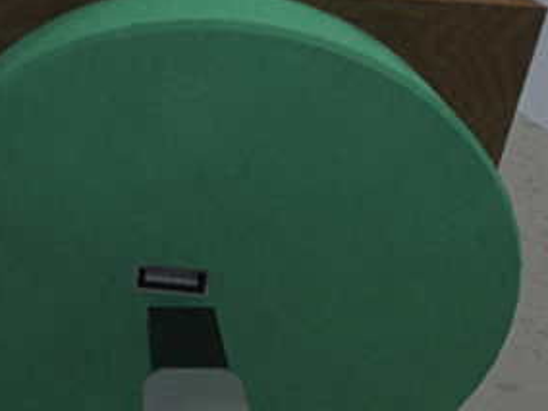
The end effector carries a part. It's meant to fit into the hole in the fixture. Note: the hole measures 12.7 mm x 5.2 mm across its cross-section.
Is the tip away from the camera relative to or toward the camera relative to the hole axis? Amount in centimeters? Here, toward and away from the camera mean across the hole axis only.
0.29 cm away
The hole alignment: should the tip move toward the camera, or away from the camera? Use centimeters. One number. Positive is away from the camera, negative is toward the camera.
-0.29
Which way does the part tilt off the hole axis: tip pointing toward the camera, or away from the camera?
Away
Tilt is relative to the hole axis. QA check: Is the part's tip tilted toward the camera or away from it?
The tip is tilted 4° away from the camera.
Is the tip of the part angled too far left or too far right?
Too far left
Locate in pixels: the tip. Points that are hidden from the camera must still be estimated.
(180, 316)
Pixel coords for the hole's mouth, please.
(171, 280)
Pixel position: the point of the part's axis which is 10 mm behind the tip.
(190, 373)
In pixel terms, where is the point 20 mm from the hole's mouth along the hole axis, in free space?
(175, 402)
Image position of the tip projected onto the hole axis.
(172, 303)
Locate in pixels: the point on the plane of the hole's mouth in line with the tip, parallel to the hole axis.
(179, 292)
